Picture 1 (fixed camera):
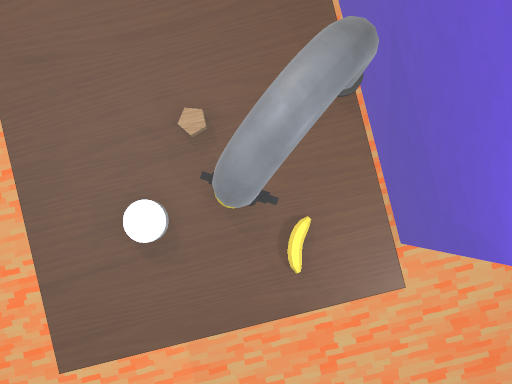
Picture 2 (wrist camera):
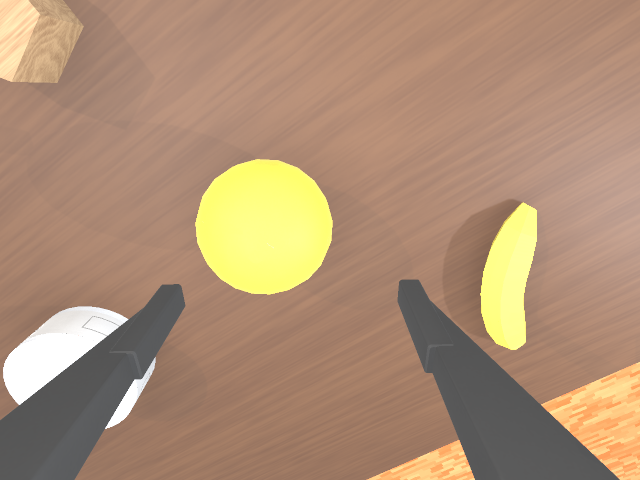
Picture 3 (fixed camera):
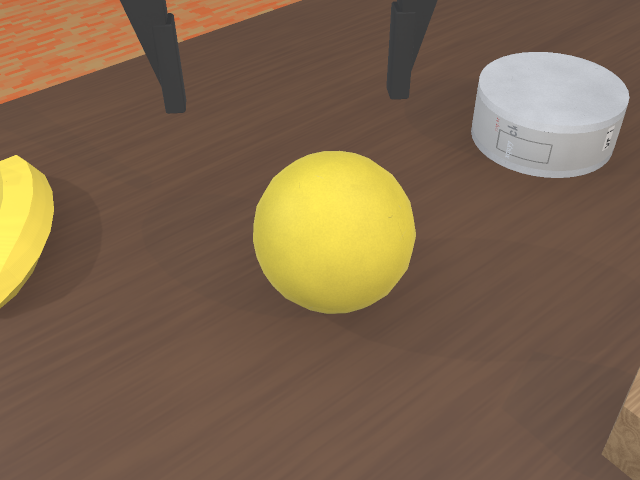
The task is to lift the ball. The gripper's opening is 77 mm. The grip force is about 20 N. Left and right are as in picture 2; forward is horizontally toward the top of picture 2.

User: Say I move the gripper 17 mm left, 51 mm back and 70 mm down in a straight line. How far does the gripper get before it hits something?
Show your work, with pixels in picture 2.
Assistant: Path of the gripper's tip: [291, 293] to [272, 302]
Height above the table: 106 mm to 36 mm
Nothing is in the way.
Answer: All the way
